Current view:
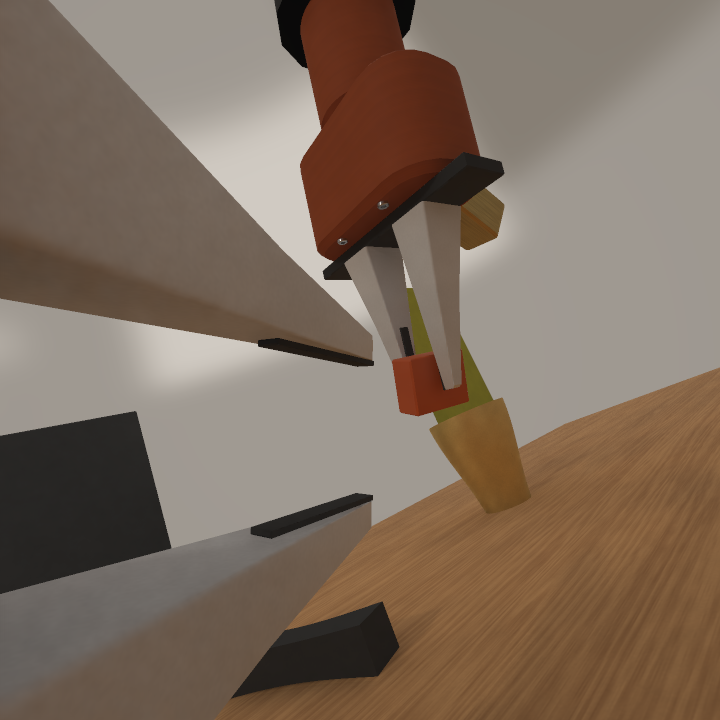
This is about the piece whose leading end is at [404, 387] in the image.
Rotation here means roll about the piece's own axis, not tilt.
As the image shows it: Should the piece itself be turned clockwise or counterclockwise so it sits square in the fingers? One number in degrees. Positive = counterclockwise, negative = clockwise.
11
